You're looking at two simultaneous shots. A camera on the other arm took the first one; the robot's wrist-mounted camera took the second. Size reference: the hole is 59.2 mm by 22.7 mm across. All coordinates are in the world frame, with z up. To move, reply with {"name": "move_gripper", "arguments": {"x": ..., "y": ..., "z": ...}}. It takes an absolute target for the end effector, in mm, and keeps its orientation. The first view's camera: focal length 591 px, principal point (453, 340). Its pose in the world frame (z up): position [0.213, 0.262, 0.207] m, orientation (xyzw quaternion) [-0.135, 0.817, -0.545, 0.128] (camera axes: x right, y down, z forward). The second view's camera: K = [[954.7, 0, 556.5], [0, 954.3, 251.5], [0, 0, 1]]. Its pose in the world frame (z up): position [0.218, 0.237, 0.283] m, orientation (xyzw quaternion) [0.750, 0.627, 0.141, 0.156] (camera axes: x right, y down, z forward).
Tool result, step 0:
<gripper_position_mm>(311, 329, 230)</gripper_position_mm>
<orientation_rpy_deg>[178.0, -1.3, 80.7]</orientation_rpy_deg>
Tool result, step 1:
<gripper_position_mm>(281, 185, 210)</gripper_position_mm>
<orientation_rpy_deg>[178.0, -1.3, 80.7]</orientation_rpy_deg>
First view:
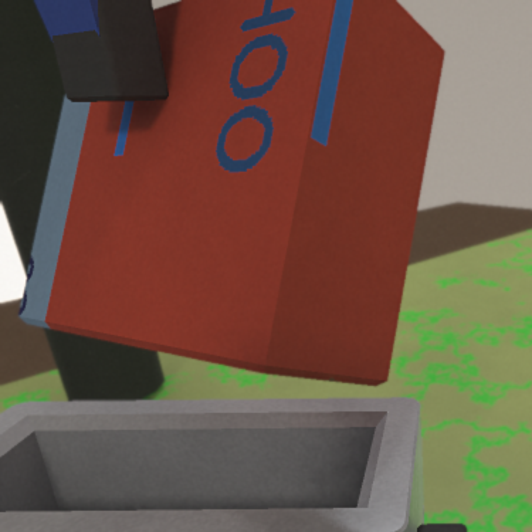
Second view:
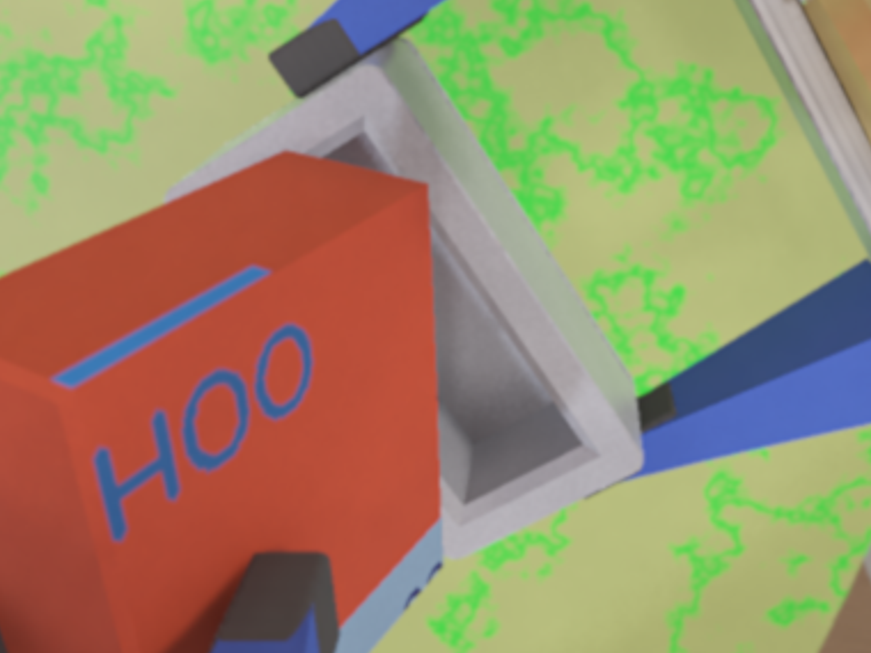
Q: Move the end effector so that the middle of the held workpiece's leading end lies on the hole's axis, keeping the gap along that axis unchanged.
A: {"name": "move_gripper", "arguments": {"x": 286, "y": 187, "z": 210}}
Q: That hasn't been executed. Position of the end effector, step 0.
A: (311, 329, 230)
